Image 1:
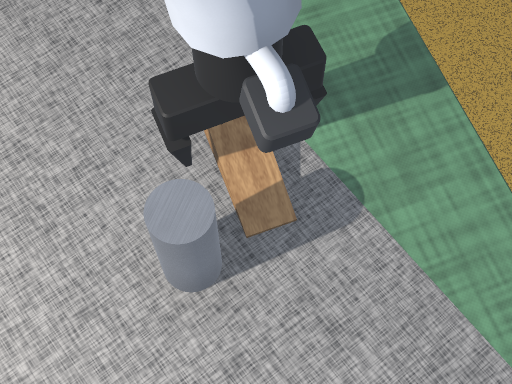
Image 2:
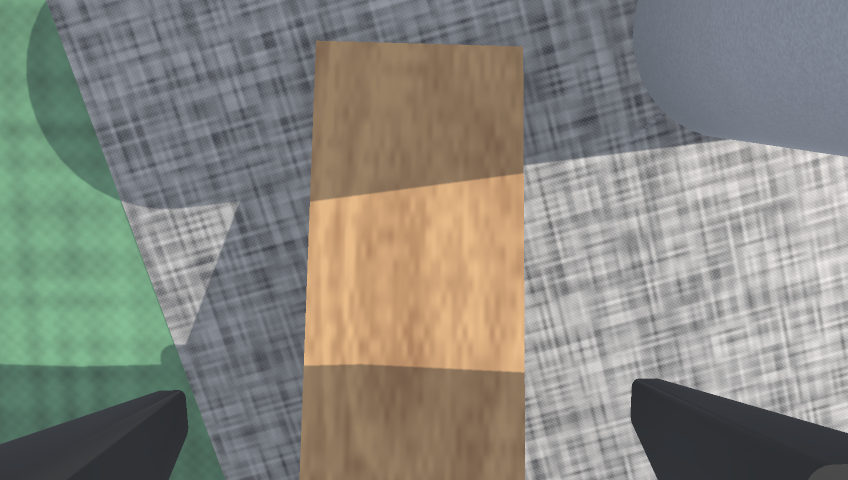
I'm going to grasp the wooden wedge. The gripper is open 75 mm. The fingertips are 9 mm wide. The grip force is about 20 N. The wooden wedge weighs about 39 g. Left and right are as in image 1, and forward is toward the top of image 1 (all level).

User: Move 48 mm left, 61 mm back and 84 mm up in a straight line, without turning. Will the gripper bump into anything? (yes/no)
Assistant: no
